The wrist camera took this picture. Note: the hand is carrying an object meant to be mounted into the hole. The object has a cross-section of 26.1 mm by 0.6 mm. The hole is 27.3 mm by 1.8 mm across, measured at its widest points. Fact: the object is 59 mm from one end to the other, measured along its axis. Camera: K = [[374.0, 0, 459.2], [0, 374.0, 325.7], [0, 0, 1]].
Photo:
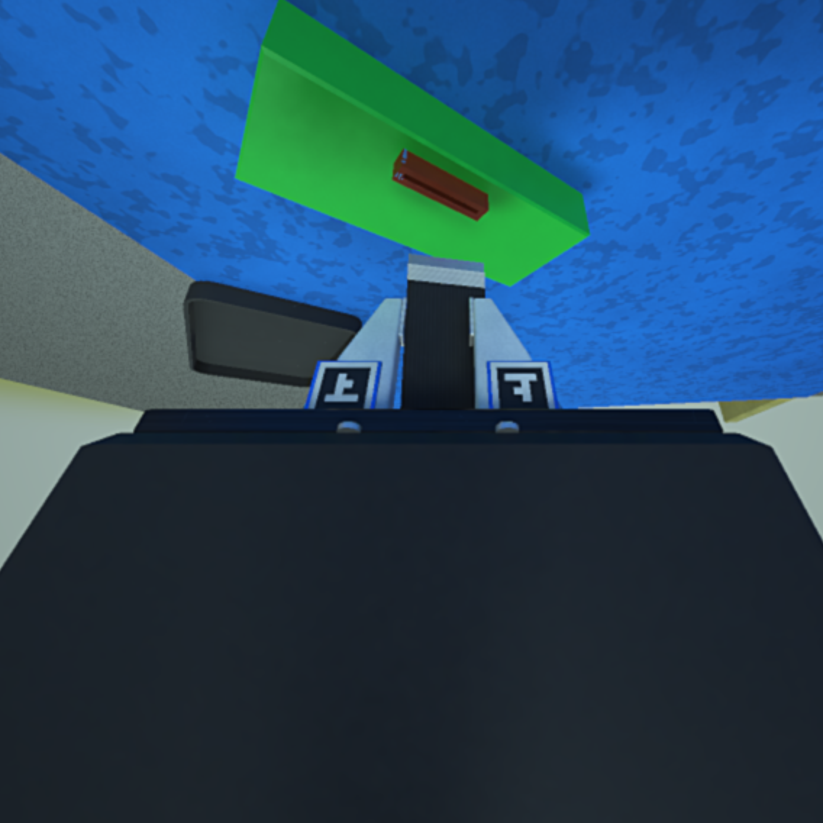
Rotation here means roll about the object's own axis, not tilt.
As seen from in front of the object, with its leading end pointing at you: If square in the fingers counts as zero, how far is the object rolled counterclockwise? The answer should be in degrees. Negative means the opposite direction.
13
